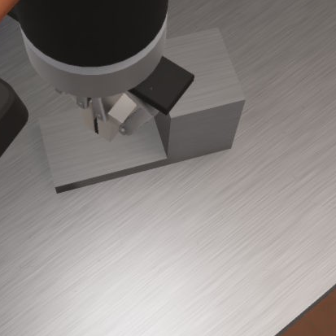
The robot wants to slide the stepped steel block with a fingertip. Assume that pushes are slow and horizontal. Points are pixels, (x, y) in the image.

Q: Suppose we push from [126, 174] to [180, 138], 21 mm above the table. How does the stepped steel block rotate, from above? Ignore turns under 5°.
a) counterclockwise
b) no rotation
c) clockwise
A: a
